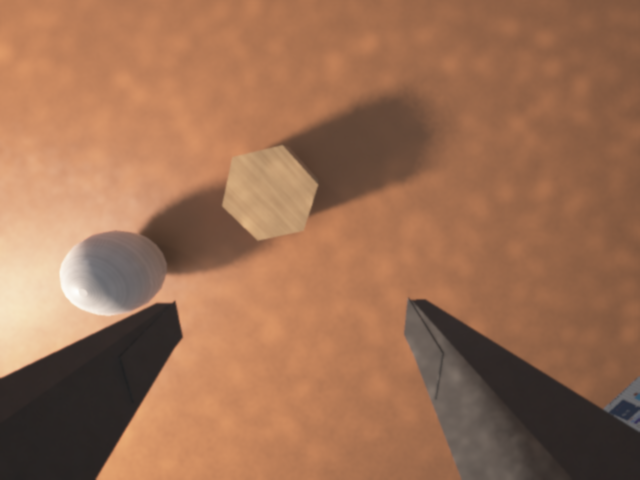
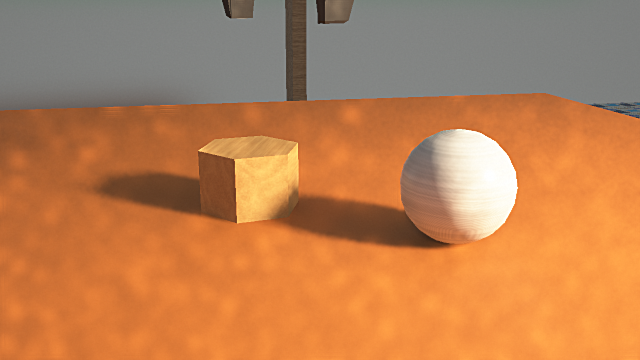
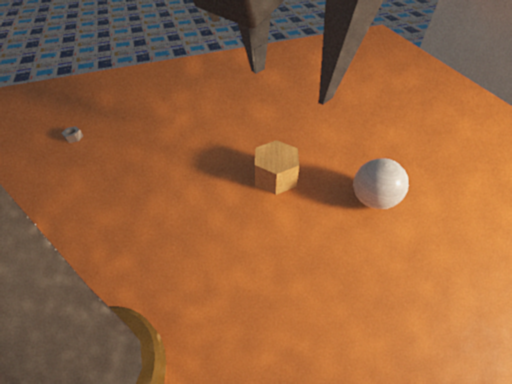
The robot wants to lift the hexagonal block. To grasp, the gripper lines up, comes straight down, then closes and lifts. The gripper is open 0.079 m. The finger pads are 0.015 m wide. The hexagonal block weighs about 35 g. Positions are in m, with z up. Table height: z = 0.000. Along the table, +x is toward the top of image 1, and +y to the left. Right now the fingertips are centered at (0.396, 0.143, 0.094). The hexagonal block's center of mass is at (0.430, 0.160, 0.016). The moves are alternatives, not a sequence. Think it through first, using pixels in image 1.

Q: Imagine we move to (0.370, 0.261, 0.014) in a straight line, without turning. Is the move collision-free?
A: Path of the gripper's tip: (292, 317) to (129, 281)
Height above the table: 0.094 m to 0.014 m
After 0.081 m, a finger hits the ball at (93, 291).
Answer: No

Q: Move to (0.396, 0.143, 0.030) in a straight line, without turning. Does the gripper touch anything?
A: Path of the gripper's tip: (292, 317) to (303, 253)
Height above the table: 0.094 m to 0.030 m
Nothing is in the way.
Answer: No

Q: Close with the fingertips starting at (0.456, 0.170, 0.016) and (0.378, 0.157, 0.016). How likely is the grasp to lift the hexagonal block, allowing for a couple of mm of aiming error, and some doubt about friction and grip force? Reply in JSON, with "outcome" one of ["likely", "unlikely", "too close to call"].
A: Open fingertips: (254, 144) and (282, 271)
Their height above the table: 0.016 m
Way in: clear.
The fingers overlap it by 0.016 m from their tips.
Width at the pads: 0.045 m
Once gripped, the pads press on it head-on.
Weight: about 35 g
Center of mass: (274, 191), 0.006 m horizontally from the middle of where it's gripped
The pads can hold that.
Answer: {"outcome": "likely"}

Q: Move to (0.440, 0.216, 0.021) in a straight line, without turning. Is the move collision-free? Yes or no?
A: Path of the gripper's tip: (292, 317) to (172, 174)
Height above the table: 0.094 m to 0.021 m
After 0.096 m, a finger hits the hexagonal block at (259, 201).
Answer: No

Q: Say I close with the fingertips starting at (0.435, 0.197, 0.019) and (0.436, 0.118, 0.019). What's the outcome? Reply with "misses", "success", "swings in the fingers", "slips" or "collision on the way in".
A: Open fingertips: (208, 183) and (345, 181)
Their height above the table: 0.019 m
Way in: clear.
The fingers overlap it by 0.013 m from their tips.
Width at the pads: 0.050 m
Once gripped, the pads press on it about 10° from head-on.
Weight: about 35 g
Center of mass: (274, 191), 0.006 m horizontally from the middle of where it's gripped
The pads can hold that.
Answer: success

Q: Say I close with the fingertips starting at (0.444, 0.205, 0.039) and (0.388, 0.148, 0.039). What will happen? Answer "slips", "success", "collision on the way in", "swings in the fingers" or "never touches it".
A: Open fingertips: (175, 169) and (292, 272)
Their height above the table: 0.039 m
Way in: clear.
Between the pads: nothing. They close 0.006 m short of it.
Answer: never touches it
